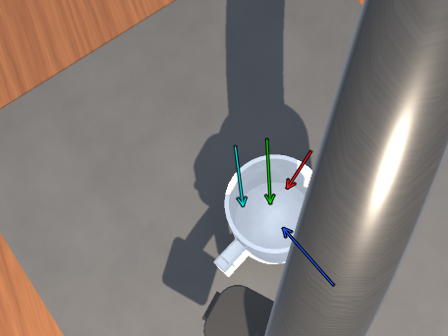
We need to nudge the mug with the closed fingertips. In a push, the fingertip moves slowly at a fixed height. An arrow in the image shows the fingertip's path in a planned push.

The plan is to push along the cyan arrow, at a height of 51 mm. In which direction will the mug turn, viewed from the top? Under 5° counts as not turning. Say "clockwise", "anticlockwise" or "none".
anticlockwise
